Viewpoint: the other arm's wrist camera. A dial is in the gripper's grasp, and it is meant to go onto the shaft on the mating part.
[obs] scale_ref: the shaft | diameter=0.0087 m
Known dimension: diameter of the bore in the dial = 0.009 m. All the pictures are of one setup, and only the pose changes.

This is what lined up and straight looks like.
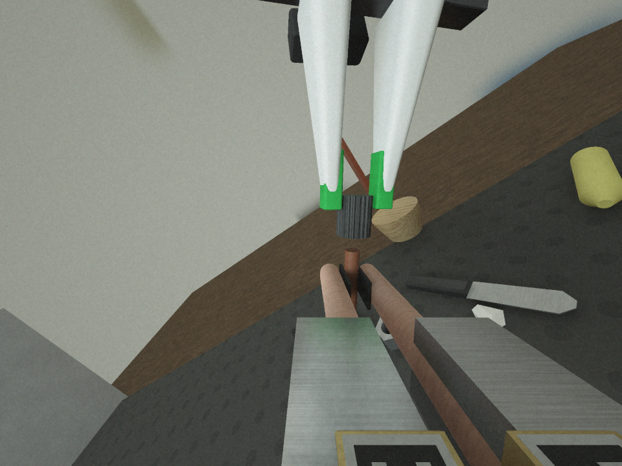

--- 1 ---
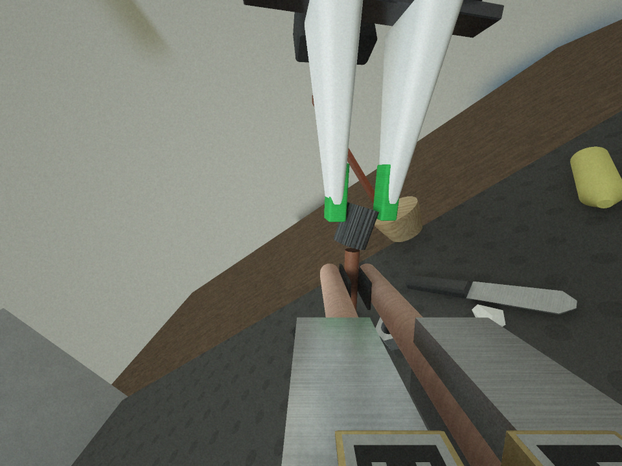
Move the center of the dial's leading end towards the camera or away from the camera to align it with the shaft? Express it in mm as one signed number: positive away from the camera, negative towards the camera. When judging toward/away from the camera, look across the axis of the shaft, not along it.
-0.5
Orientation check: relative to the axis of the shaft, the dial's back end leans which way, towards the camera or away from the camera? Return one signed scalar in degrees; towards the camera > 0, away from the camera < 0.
-5
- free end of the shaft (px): [352, 250]
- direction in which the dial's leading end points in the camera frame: [-0.30, 0.94, 0.16]

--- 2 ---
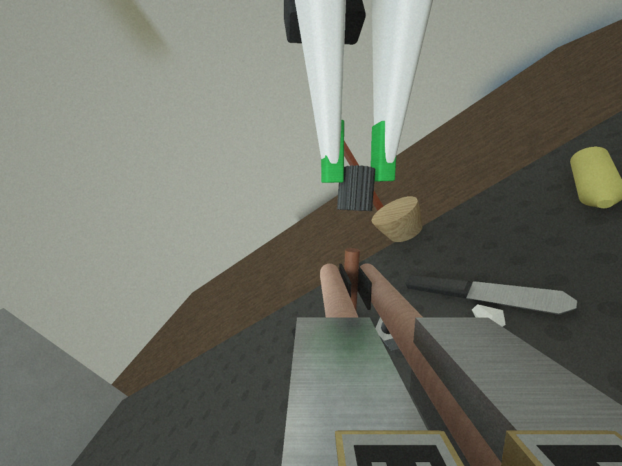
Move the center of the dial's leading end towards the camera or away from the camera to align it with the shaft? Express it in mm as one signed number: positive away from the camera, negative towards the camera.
0.0
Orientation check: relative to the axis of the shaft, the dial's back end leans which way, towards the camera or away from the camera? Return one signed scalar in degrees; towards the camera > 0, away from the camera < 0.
-8
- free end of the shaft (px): [352, 250]
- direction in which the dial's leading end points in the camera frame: [-0.06, 1.00, 0.08]

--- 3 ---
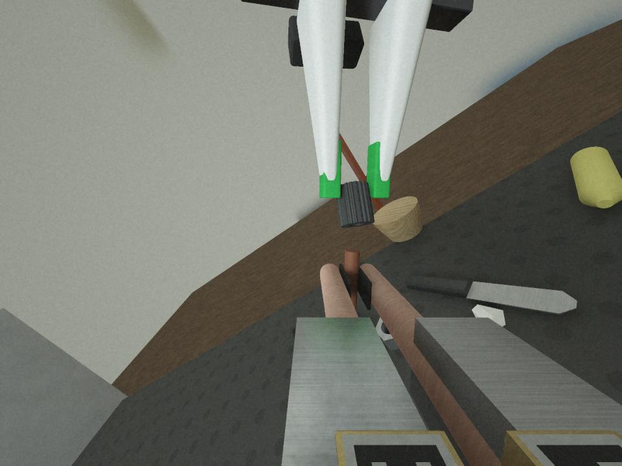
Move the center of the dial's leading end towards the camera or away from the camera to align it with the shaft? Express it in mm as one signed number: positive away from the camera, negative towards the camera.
-0.8
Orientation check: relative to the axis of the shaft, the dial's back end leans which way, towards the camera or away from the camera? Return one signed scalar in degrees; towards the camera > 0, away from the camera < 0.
-18
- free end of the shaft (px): [352, 250]
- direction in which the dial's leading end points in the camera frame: [0.12, 0.98, -0.14]

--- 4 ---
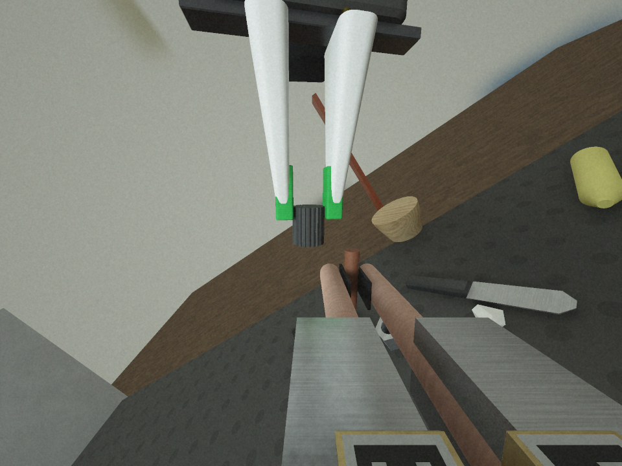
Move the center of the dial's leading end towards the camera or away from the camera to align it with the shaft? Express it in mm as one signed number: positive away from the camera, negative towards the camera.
-5.9
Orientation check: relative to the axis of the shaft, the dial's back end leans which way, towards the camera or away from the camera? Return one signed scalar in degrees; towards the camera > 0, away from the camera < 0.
+1
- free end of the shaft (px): [352, 250]
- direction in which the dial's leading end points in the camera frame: [0.00, 0.97, 0.23]

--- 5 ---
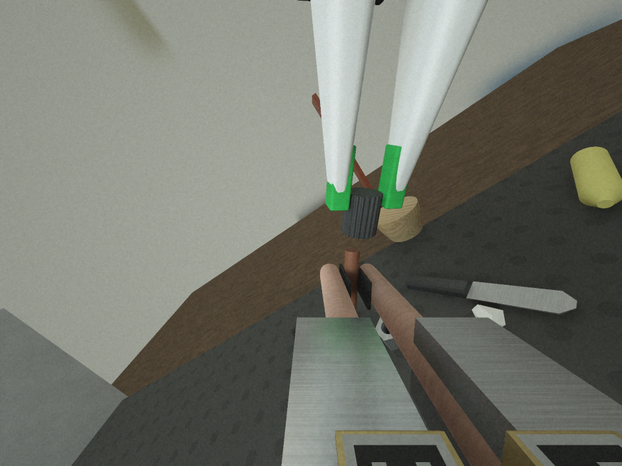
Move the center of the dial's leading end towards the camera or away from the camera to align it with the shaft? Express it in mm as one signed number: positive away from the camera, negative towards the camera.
+1.8
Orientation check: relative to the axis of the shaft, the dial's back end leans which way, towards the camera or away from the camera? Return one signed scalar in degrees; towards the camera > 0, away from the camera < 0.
+14
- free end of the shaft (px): [352, 250]
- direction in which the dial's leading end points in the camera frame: [-0.03, 0.90, 0.44]

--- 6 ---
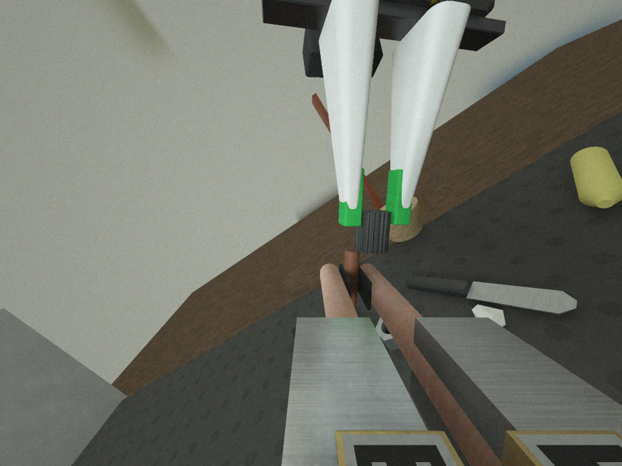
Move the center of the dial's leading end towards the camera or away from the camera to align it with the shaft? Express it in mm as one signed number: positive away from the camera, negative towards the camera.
-4.2
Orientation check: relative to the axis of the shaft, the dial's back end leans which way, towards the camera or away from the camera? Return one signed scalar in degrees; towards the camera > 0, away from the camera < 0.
0
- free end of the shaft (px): [352, 250]
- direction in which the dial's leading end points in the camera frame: [-0.01, 0.98, 0.20]
